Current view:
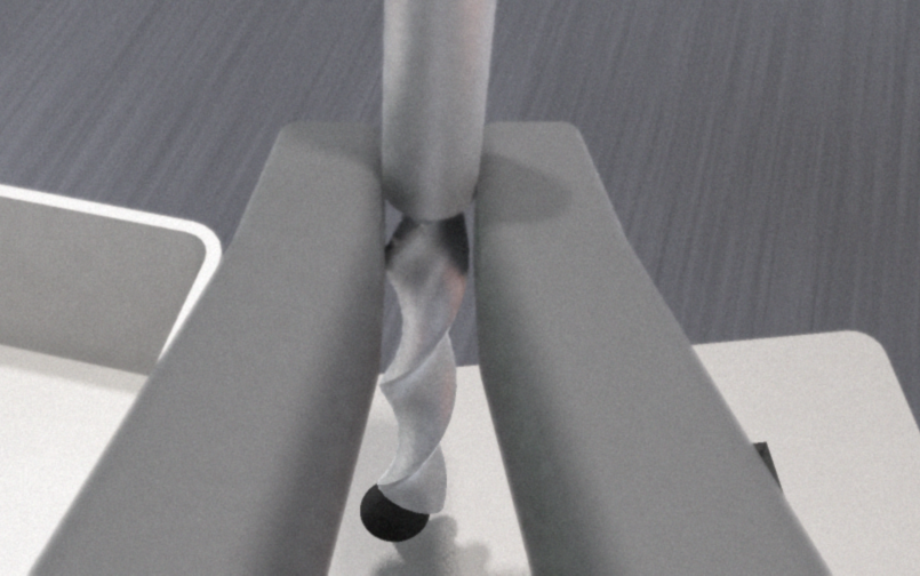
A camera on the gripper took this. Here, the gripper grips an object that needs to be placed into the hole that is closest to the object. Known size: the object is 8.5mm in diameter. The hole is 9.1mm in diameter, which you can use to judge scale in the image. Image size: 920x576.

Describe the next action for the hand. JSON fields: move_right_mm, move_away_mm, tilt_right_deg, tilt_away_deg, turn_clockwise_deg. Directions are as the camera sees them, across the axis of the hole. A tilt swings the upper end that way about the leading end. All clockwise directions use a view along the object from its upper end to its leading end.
{"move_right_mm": -2.1, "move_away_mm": 1.9, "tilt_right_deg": -2, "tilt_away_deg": 0, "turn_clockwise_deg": 0}
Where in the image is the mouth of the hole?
(395, 509)
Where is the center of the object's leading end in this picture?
(411, 496)
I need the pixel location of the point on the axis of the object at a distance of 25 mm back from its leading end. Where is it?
(418, 381)
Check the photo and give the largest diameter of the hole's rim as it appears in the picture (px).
71
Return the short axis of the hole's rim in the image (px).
63
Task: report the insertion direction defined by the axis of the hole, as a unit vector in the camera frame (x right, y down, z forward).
[0.00, 0.65, 0.76]
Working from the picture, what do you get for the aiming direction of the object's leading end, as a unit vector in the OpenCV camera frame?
[-0.04, 0.66, 0.75]
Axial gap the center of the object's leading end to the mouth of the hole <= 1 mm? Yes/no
No
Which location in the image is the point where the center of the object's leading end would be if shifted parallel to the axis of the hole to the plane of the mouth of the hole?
(411, 522)
